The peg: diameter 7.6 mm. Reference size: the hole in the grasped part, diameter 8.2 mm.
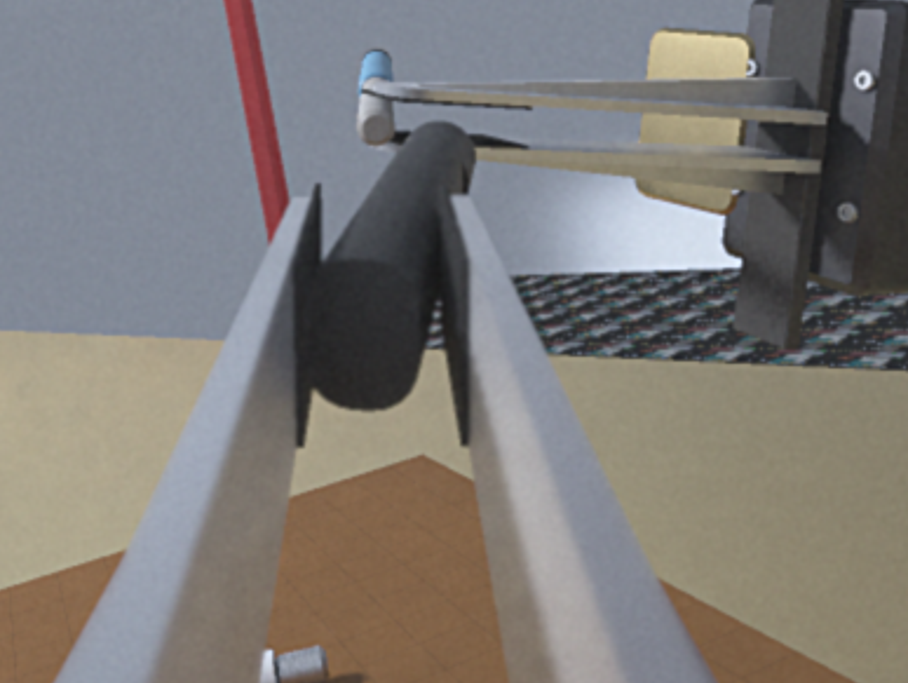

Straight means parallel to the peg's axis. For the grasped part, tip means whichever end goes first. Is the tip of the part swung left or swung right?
It's swung right.
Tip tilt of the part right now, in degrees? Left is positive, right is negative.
-8.0°
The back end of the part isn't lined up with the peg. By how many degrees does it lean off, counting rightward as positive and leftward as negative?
-8.0°
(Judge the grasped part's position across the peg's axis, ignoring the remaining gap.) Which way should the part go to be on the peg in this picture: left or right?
left
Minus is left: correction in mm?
-11.9 mm
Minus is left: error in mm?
11.9 mm
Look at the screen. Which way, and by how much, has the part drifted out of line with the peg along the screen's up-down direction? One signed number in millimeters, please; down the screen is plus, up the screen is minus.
+3.8 mm
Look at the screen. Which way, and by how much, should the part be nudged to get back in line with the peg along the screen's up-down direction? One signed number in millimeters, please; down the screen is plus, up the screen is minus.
-3.8 mm
